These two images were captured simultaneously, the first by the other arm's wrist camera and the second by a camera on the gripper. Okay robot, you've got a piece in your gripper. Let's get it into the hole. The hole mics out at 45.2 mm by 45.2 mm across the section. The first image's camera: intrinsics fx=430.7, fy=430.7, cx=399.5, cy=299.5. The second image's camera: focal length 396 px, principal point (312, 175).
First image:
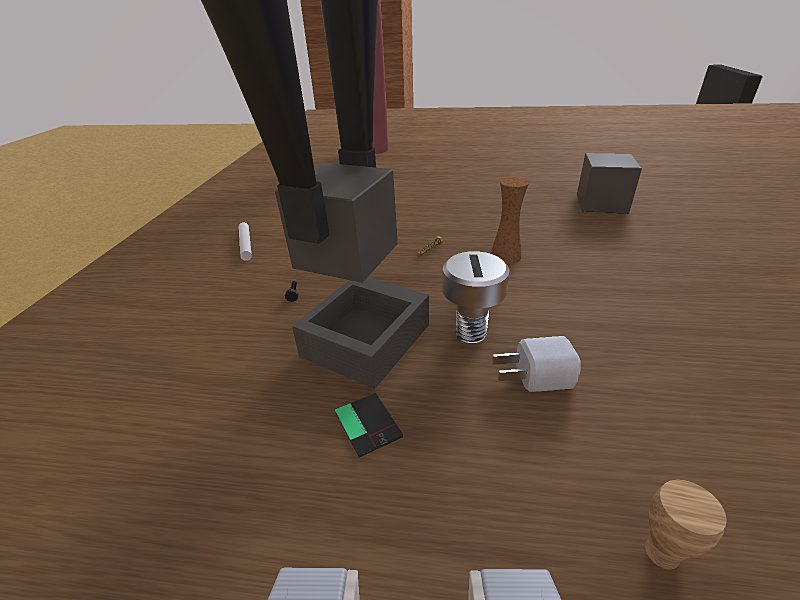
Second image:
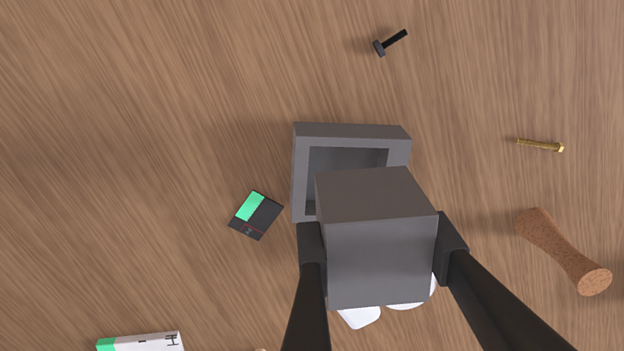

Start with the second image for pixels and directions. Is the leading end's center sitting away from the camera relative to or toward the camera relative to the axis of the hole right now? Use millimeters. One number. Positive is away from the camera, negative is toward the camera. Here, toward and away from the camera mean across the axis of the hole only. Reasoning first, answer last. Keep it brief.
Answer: The second image: leading end at (359, 207), hole at (345, 182)
The first image: leading end at (347, 256), hole at (361, 311)
Let g be the gap along the axis, d the offset away from the second image's camera, and s the offset to the right in the second image
s ≈ 2.4 mm
In the second image it looks 13.8 mm out along the axis: 0.5 g + 0.87 d - 0.01 s = 13.8
In the first image it looks 31.8 mm out along the axis: 0.81 g - 0.15 d + 0.57 s = 31.8
Solving: g = 36.6 mm, d = -5.2 mm
=> -5.2
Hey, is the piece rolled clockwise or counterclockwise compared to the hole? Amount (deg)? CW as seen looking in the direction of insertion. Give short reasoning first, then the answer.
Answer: Across its leading end, its midline runs from (317, 211) to (401, 204)
Matched to the hole, that would run from (317, 206) to (400, 208)
So it's rolled about 7° counterclockwise
=> counterclockwise, 7°
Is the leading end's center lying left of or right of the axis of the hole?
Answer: right
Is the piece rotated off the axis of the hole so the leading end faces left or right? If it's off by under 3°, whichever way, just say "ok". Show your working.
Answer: Leading end at (359, 207)
30 mm back along its center line: (372, 244)
If it were straight, that would be at (373, 244)
The difference has a component of 0.8 px left
At about 2.35 px/mm, that's 0.8 / 2.35 = 0.3 mm
Its tail end leans asin(0.3 / 30) = 1° that way, so its leading end points right
=> ok
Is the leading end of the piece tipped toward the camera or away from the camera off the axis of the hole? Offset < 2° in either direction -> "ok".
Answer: ok
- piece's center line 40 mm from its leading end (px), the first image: (337, 188)
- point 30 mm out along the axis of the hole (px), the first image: (356, 269)
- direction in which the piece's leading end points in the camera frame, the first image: [0.05, 0.81, 0.58]
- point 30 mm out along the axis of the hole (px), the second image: (355, 210)
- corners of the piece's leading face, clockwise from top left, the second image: (315, 172), (403, 166), (399, 238), (318, 245)
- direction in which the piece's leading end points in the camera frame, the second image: [-0.08, -0.45, 0.89]
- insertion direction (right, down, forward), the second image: [-0.09, -0.46, 0.89]
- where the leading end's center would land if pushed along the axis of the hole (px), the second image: (346, 174)
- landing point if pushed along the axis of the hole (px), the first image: (353, 309)
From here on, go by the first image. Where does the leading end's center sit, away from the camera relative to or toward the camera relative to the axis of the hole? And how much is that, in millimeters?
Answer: away, 3.7 mm
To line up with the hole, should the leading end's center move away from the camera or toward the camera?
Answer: toward
